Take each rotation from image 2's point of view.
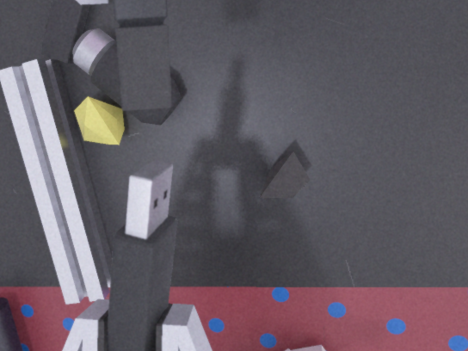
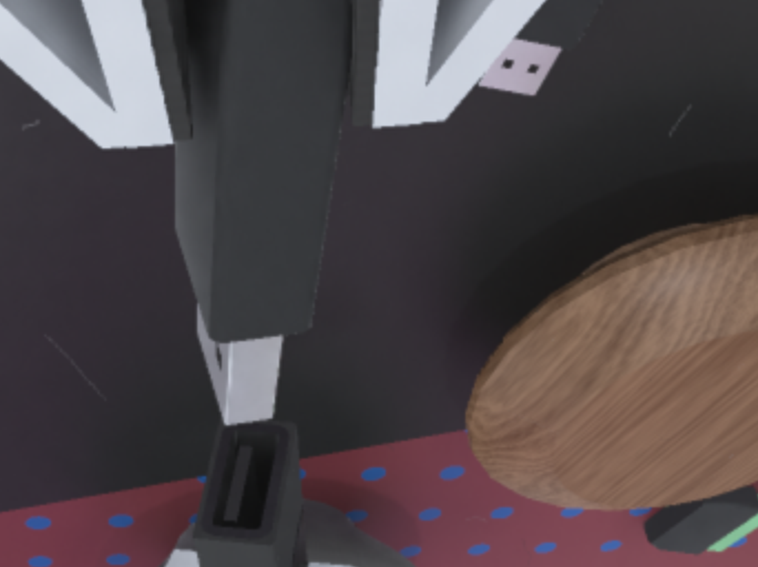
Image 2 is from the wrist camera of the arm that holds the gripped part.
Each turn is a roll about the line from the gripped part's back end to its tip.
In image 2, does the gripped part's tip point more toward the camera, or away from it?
away
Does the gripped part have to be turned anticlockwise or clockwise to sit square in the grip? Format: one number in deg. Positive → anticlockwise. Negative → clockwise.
-12
